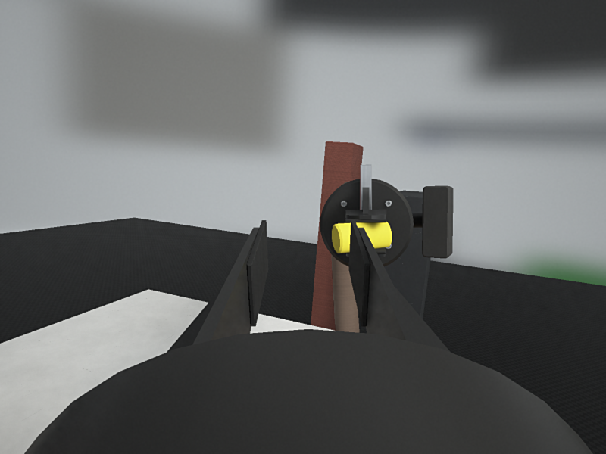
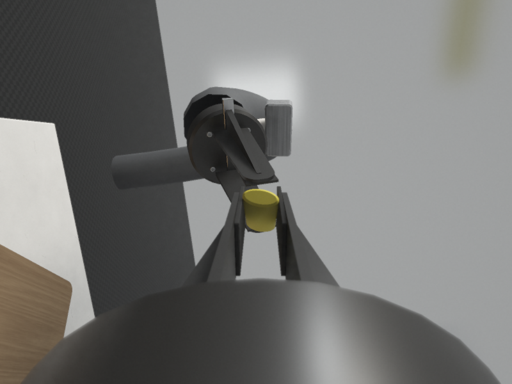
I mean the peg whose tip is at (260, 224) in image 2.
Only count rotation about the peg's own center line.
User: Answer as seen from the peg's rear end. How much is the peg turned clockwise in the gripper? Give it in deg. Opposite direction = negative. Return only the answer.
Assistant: 10
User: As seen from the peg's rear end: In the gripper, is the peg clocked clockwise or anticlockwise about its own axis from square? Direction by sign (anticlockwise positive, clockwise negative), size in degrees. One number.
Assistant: -10
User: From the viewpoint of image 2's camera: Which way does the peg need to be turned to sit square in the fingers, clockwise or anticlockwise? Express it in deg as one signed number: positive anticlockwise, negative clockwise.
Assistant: 10
